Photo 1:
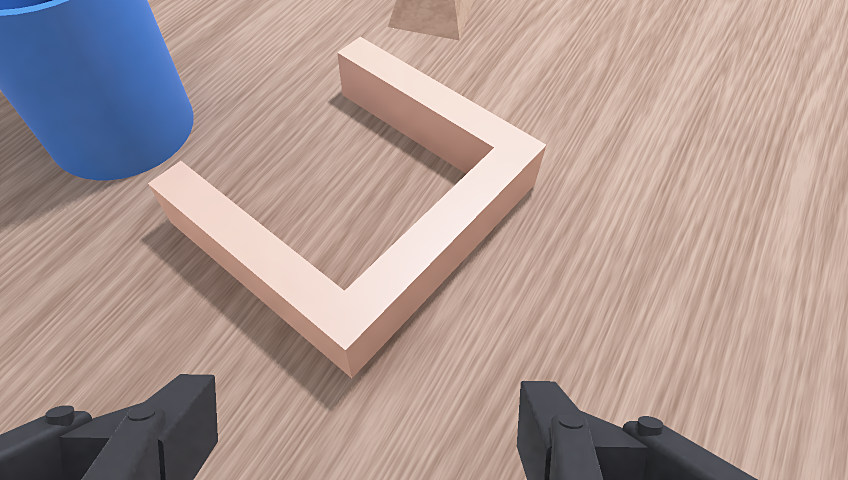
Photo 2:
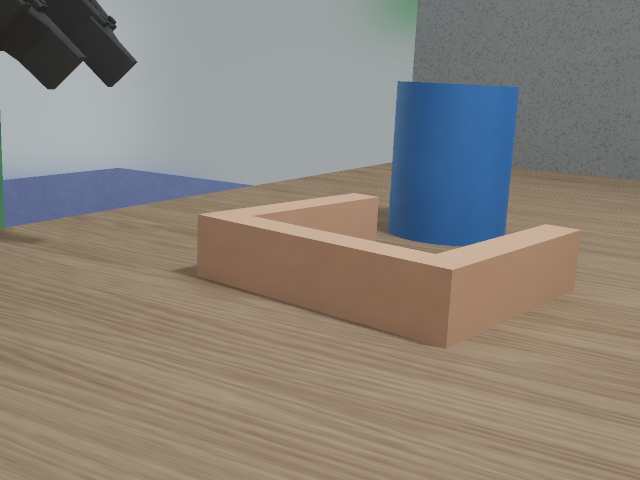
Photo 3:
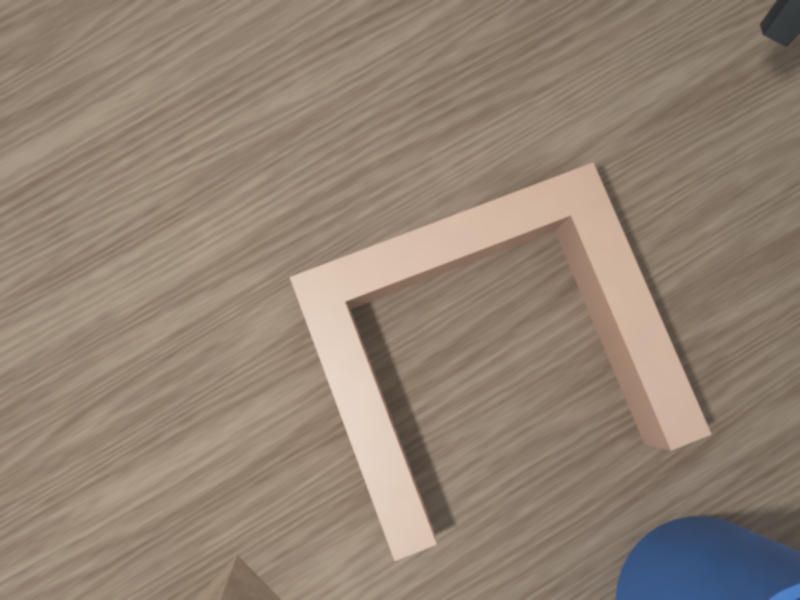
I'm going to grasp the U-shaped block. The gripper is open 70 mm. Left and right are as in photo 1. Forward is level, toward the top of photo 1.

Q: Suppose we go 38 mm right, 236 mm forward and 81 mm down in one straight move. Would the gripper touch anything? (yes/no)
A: yes
